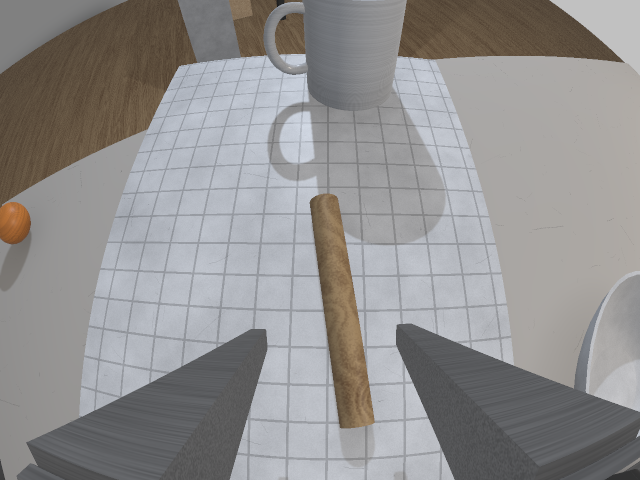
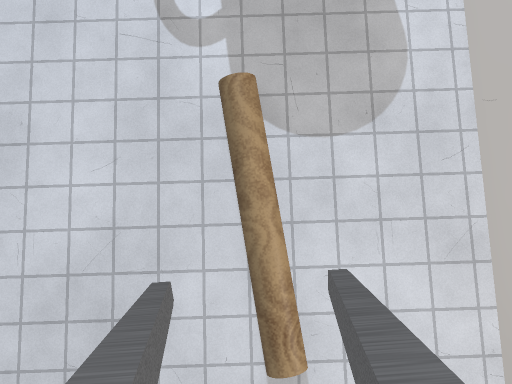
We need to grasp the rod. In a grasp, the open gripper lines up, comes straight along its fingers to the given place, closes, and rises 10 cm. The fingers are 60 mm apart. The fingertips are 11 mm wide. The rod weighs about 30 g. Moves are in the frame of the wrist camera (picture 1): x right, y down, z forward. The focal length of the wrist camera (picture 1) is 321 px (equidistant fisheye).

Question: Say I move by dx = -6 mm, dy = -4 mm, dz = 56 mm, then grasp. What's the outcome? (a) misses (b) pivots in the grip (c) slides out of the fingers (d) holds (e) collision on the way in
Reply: d

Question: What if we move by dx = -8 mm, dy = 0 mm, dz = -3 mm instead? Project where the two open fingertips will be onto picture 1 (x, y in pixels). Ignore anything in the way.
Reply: (248, 340) and (380, 336)

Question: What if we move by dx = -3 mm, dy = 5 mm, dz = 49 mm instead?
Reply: (275, 322) and (372, 319)
